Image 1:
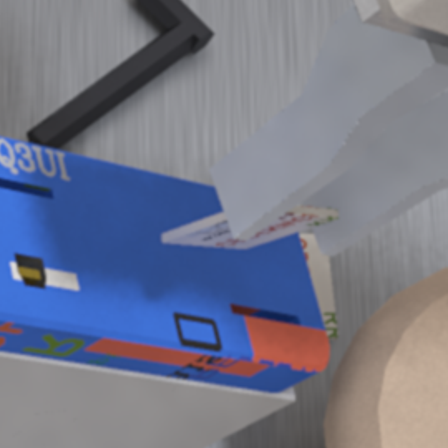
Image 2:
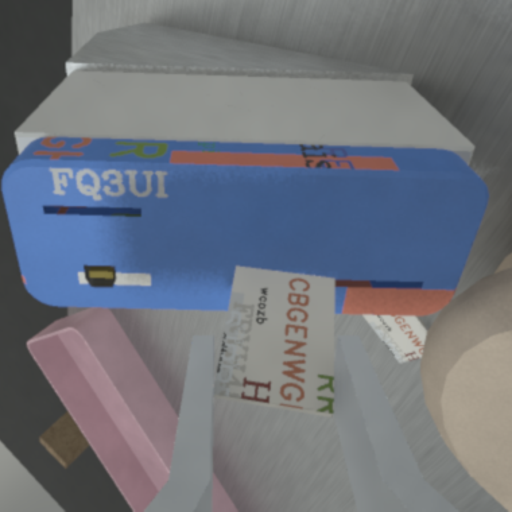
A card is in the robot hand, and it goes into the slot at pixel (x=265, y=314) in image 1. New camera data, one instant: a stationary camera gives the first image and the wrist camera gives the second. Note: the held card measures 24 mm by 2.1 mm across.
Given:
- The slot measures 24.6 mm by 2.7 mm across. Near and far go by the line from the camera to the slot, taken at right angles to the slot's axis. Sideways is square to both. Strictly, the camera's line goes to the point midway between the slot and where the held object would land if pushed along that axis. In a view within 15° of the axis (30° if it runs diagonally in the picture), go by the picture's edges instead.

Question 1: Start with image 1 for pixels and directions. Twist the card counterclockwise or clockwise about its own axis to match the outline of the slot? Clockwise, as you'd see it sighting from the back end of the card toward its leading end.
Clockwise
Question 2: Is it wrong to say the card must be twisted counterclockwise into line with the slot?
Yes
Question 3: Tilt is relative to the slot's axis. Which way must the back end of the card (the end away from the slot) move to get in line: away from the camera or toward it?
Away from the camera
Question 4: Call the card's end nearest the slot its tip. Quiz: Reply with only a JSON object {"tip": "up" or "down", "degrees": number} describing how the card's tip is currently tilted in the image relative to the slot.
{"tip": "up", "degrees": 9}
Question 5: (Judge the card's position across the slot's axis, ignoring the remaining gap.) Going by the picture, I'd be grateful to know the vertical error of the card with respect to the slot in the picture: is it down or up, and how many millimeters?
Up, 22 mm
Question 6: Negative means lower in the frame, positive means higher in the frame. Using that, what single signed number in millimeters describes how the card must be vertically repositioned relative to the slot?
-22 mm
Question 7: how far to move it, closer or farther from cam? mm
farther, 20 mm
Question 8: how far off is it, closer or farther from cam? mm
closer, 20 mm
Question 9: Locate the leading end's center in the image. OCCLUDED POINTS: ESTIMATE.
x=203, y=241
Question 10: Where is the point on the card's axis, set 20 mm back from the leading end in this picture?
x=260, y=222
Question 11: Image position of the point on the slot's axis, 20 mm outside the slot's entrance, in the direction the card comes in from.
x=329, y=279
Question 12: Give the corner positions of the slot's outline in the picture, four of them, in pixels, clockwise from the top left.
x=229, y=303, x=298, y=316, x=301, y=326, x=232, y=313
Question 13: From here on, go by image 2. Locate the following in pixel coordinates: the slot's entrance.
x=378, y=284
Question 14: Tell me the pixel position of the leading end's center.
x=284, y=274
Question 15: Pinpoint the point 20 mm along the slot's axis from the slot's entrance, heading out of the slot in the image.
x=401, y=341
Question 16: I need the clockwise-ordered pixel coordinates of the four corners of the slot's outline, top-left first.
x=334, y=279, x=423, y=281, x=421, y=289, x=332, y=286
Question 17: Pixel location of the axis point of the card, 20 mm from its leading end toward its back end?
x=277, y=349
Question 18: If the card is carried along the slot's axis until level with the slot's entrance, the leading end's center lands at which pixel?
x=280, y=250
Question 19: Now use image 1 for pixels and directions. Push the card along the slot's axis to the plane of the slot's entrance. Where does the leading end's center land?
x=174, y=259
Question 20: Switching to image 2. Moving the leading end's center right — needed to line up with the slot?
Yes
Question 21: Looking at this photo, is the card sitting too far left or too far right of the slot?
It's sitting too far left.
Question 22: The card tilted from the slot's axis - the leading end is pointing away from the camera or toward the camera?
Toward
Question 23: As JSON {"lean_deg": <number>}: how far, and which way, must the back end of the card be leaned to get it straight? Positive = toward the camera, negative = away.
{"lean_deg": 11}
